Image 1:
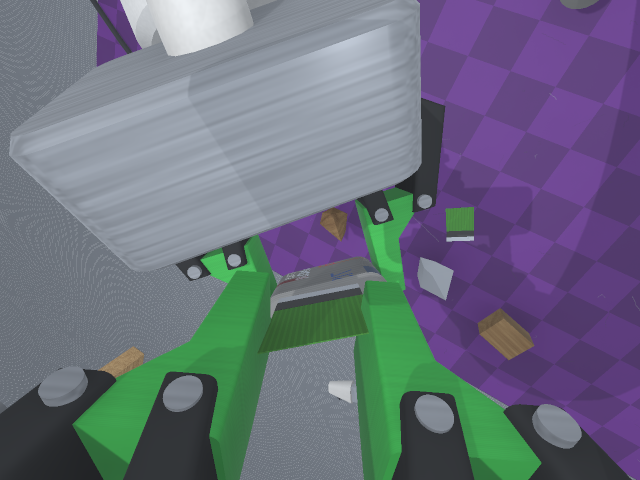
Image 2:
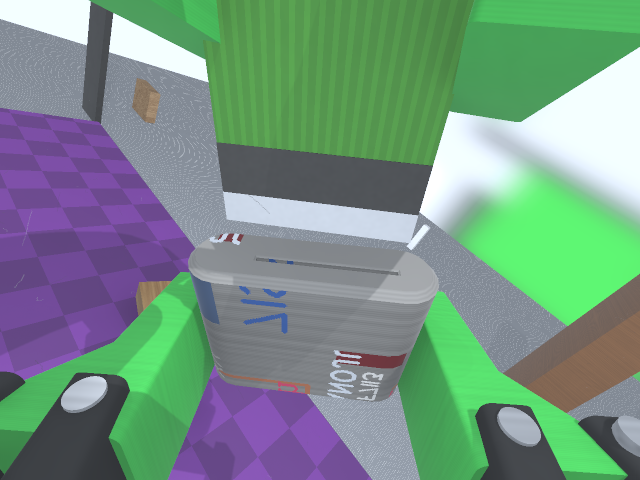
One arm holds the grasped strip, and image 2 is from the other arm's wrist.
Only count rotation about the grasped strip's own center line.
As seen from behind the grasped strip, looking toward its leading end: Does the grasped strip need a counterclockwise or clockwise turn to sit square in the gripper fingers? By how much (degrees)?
clockwise, 16°
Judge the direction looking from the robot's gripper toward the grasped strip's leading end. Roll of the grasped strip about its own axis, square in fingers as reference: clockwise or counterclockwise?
counterclockwise
